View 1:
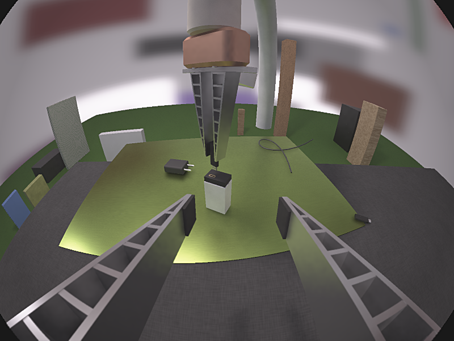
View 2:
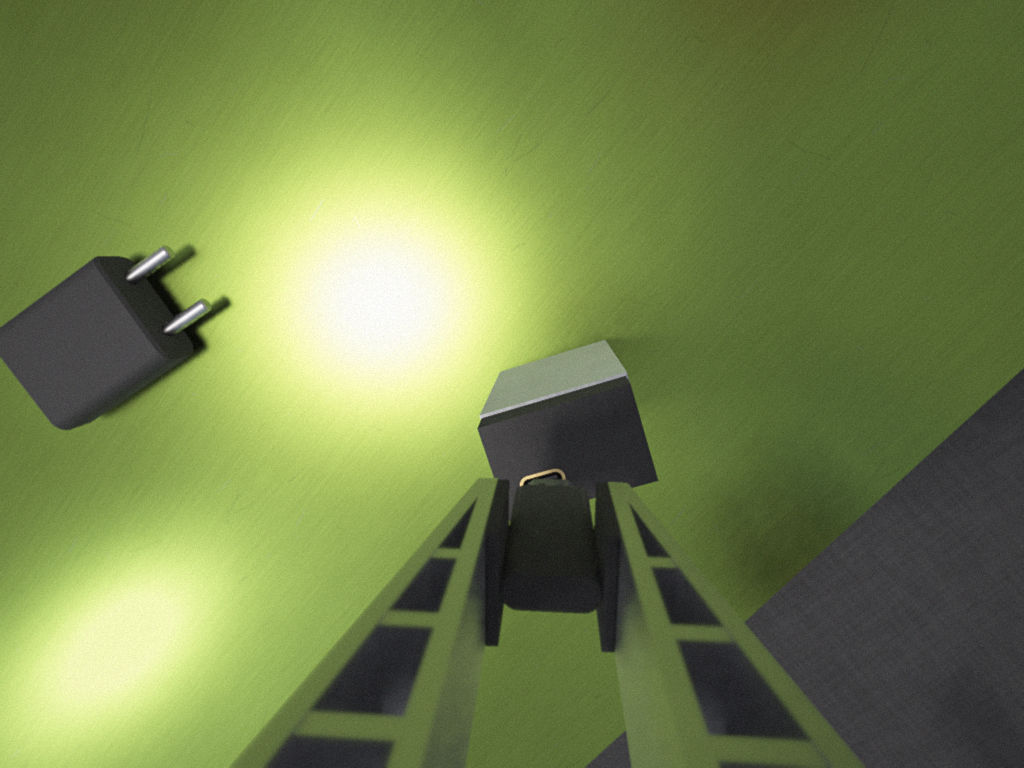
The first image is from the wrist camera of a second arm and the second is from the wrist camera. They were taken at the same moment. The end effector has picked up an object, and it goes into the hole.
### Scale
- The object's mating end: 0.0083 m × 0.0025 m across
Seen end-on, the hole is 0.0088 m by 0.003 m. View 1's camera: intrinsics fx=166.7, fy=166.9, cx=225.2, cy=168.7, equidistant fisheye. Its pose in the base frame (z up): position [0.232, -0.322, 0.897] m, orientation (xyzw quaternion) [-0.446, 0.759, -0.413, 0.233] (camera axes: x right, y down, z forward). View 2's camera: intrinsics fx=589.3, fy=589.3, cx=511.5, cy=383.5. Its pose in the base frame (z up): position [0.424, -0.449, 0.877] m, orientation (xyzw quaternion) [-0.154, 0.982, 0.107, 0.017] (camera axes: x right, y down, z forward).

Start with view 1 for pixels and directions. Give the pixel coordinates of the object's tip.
[214, 169]

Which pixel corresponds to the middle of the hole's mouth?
[212, 175]

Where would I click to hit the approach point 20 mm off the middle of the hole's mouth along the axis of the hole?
[211, 164]

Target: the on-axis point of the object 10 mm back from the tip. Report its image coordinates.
[214, 163]

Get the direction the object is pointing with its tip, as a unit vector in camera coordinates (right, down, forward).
[-0.01, 0.83, 0.55]

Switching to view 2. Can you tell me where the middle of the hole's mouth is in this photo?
[542, 481]

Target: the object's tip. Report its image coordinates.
[551, 484]

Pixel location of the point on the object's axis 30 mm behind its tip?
[551, 559]

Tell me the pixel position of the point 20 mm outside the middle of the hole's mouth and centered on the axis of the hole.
[540, 521]

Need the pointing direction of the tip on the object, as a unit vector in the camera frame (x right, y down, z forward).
[0.07, -0.20, 0.98]

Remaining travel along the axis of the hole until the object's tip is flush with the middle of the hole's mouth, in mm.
10.6 mm

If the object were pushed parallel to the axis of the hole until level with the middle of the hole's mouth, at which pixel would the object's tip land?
[551, 466]

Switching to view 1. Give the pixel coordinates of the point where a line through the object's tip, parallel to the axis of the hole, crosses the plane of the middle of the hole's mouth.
[214, 175]

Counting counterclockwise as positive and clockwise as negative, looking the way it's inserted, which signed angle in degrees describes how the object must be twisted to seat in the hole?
18.4°

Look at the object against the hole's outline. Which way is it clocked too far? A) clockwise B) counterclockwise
A

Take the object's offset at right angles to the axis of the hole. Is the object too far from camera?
Yes

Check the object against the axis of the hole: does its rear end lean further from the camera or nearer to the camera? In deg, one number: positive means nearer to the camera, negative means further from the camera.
0.0

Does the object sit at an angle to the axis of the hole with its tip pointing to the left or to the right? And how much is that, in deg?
0.0 deg

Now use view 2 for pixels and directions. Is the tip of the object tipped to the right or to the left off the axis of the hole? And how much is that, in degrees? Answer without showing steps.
0.0 deg
